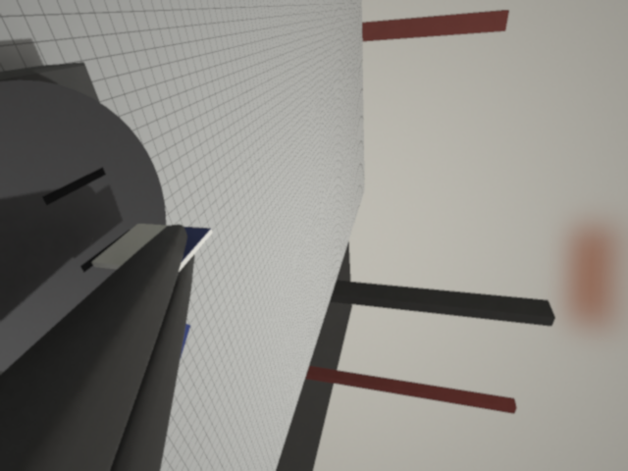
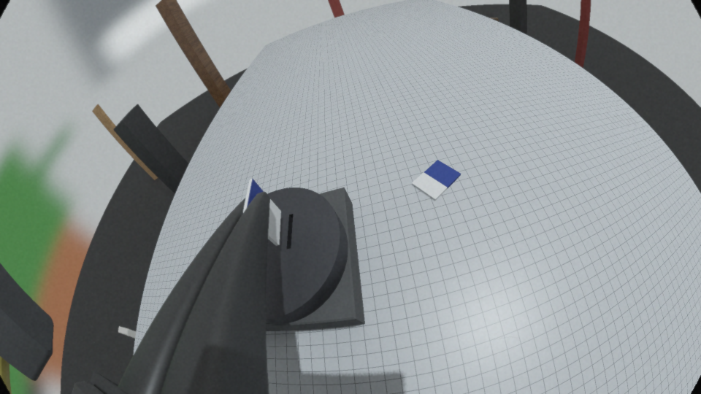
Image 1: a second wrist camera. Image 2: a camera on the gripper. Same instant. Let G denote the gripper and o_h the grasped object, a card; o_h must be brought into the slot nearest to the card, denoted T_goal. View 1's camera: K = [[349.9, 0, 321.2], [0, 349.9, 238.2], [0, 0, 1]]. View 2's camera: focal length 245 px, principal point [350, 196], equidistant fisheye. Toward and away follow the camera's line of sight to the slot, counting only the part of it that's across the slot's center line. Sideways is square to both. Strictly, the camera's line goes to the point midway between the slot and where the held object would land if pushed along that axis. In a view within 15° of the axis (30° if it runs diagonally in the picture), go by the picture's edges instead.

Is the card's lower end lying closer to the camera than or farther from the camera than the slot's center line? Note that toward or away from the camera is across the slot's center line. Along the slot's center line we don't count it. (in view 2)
Farther
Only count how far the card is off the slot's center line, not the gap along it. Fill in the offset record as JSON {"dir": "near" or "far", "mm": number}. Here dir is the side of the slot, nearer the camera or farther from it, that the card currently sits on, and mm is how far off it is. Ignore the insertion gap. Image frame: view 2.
{"dir": "far", "mm": 1.7}
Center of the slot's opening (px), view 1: [108, 249]
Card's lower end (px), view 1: [117, 243]
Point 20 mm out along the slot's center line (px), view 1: [153, 253]
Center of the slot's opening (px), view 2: [289, 230]
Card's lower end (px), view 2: [278, 227]
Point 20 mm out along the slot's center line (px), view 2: [272, 212]
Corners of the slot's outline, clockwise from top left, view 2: [289, 214], [293, 213], [291, 248], [286, 249]
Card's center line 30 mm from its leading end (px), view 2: [249, 198]
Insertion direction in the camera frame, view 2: [0.29, 0.59, 0.75]
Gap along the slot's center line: 6.8 mm
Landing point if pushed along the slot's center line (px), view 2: [284, 233]
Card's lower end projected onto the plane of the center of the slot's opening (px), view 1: [102, 242]
